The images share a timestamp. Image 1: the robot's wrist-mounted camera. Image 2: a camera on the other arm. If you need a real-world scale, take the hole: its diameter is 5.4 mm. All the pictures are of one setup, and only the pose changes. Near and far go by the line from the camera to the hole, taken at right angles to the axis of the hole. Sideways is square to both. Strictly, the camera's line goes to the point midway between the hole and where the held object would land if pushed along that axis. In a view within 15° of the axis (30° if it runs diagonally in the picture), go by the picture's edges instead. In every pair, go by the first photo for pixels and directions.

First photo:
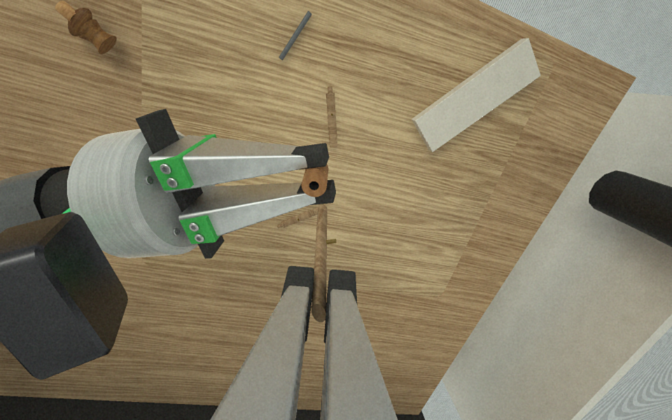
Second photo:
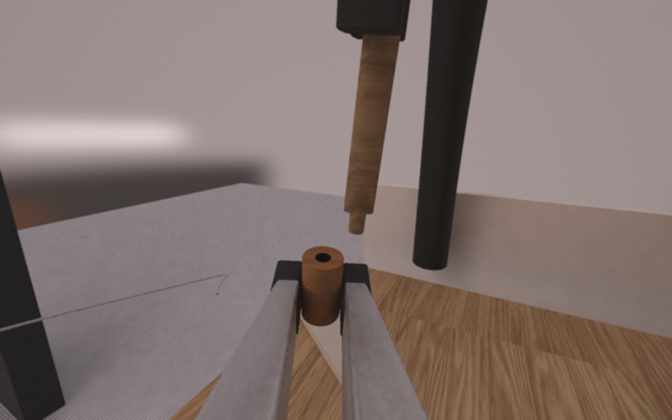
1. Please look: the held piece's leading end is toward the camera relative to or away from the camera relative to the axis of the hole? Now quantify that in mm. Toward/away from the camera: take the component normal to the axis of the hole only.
away, 8 mm

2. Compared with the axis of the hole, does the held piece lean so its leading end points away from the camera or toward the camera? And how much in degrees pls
toward, 1°

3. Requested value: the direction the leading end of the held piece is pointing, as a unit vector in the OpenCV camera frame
[-0.03, -0.52, 0.86]

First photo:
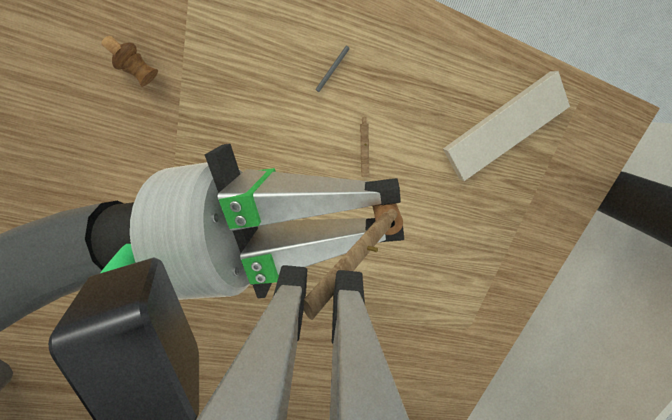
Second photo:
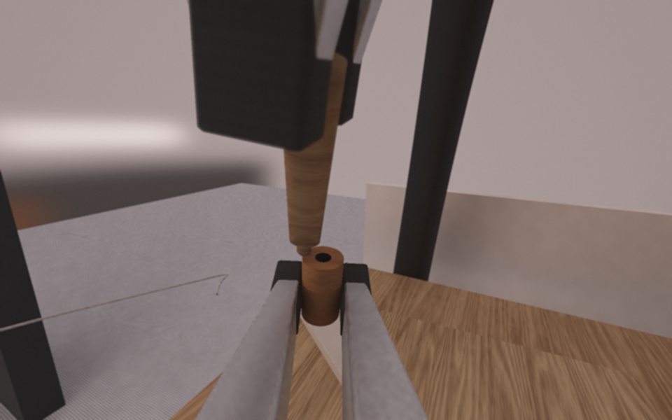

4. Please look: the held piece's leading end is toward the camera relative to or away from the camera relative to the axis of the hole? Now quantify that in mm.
toward, 6 mm

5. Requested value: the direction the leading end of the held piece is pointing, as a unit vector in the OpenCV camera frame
[0.55, -0.48, 0.68]

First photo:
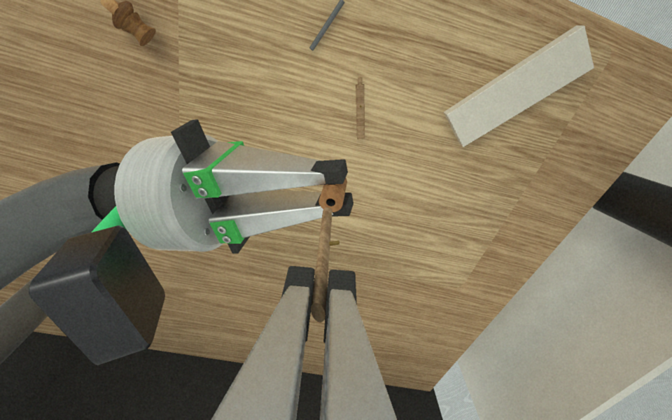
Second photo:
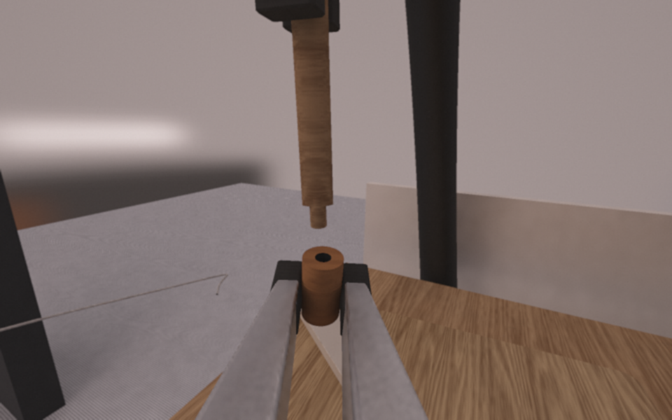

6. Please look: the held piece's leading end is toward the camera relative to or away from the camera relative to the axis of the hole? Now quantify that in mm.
toward, 2 mm

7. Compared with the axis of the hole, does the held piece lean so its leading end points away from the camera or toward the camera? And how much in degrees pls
away, 7°

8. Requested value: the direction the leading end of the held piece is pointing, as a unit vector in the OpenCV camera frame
[0.01, -0.49, 0.87]

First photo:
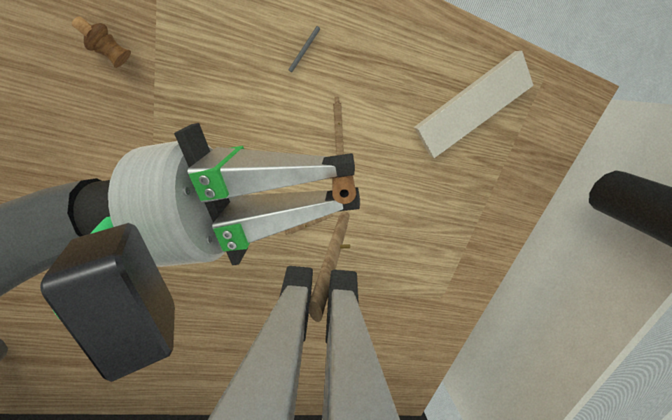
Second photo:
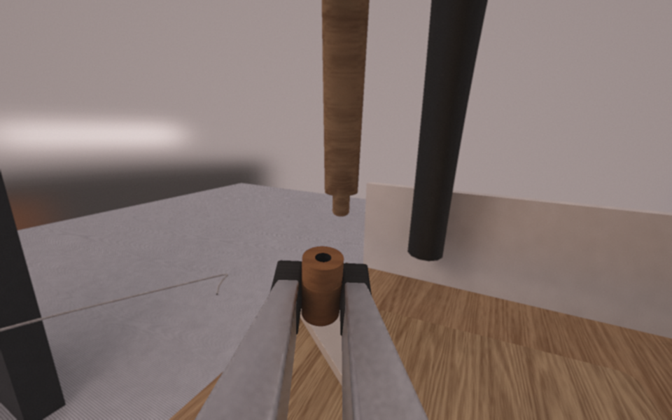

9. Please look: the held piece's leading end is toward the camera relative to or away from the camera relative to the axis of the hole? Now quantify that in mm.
away, 5 mm

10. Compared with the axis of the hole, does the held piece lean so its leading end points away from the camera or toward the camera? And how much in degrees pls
away, 2°

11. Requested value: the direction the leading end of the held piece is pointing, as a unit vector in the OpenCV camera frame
[0.17, -0.46, 0.87]

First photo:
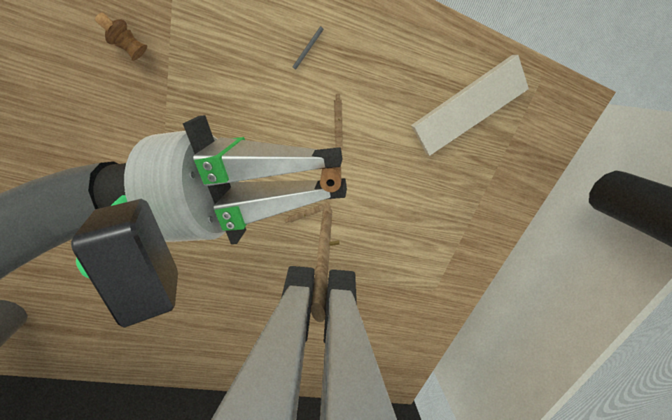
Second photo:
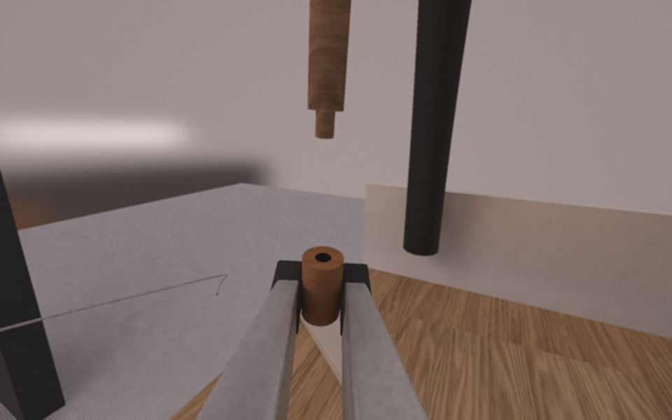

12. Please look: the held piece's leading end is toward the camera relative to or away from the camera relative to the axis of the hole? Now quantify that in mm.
toward, 1 mm

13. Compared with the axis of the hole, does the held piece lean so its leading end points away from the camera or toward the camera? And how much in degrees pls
0°

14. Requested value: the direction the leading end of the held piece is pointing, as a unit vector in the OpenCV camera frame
[0.01, -0.49, 0.87]

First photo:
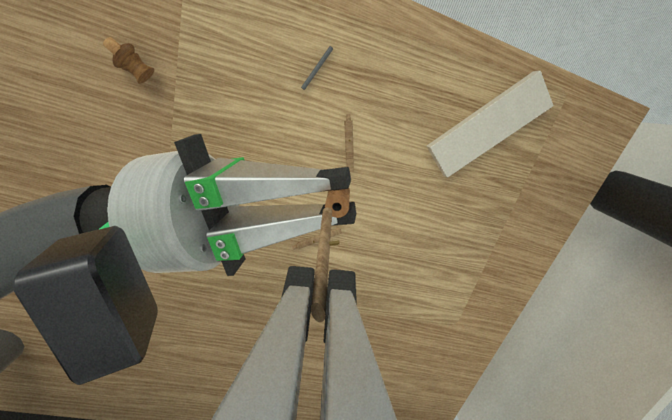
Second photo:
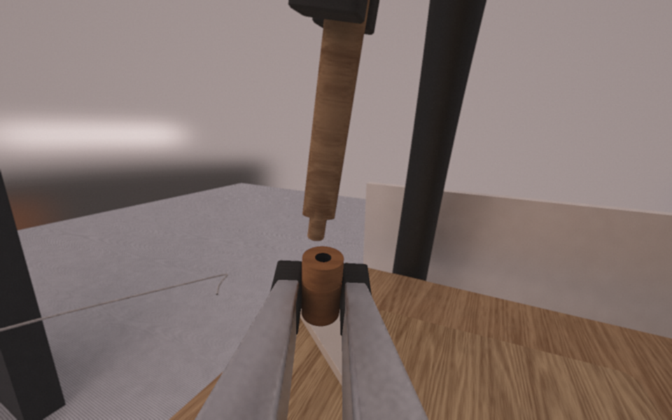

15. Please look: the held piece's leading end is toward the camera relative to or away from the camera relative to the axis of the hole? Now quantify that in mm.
toward, 1 mm

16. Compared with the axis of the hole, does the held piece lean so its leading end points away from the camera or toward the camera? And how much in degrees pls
toward, 4°

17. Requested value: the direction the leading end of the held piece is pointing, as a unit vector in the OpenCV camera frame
[0.01, -0.49, 0.87]
